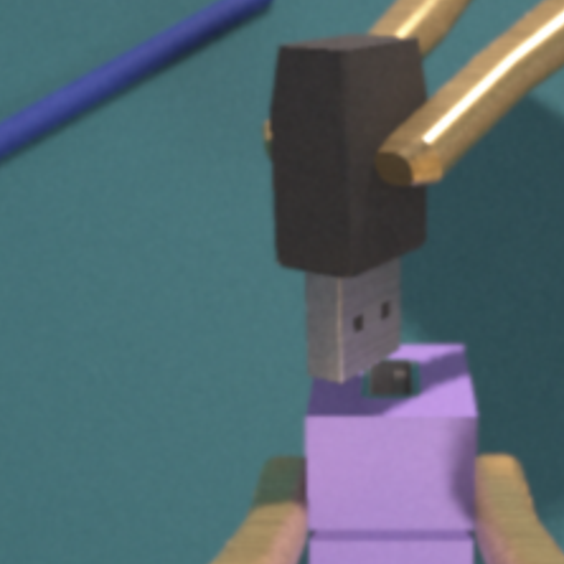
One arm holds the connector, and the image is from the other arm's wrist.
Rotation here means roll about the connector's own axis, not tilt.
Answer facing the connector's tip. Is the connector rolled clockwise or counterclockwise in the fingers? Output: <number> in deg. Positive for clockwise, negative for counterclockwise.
7
